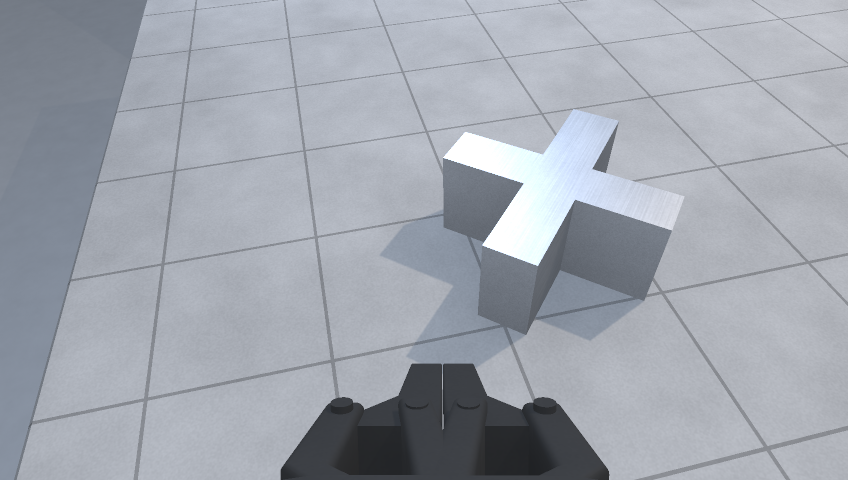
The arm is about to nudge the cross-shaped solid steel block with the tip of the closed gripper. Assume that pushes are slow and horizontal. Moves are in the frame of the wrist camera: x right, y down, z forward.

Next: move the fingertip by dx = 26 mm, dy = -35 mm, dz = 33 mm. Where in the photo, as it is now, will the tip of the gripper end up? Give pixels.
(524, 256)

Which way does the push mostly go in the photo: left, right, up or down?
up

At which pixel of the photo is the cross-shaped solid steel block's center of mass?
(551, 213)

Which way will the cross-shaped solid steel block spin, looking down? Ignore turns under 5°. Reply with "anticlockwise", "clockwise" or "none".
none
